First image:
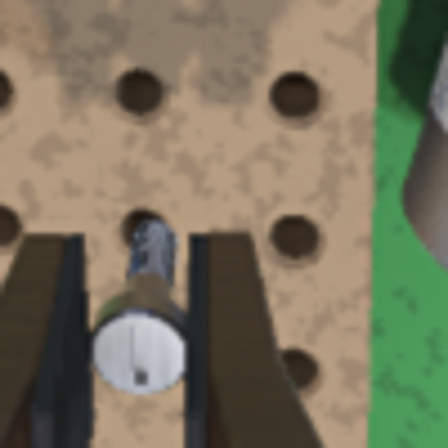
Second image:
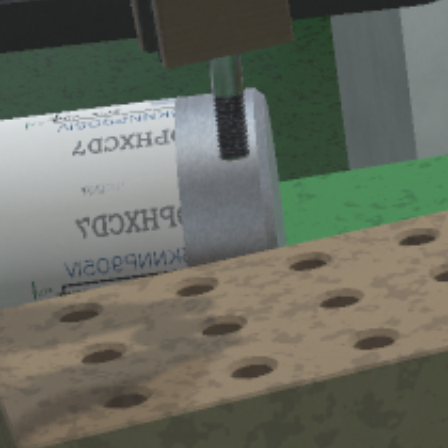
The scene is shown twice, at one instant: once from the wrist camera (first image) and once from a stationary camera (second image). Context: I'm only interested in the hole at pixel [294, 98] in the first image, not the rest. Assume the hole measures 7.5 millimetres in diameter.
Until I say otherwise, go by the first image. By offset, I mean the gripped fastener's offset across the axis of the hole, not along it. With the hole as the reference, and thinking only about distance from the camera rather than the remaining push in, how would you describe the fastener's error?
Further from the camera than the target

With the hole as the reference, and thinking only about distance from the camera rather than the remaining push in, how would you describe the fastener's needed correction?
Closer to the camera

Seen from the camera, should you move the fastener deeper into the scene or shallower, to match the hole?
Shallower

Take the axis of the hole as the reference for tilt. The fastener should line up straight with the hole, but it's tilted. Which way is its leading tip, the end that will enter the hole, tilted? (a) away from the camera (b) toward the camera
b

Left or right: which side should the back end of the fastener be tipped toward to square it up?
Left

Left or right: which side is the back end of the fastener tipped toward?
Right

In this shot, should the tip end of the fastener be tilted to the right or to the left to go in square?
It should be tilted to the right.

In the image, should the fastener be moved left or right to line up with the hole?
Right

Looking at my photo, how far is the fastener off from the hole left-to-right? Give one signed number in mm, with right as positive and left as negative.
-15.2 mm
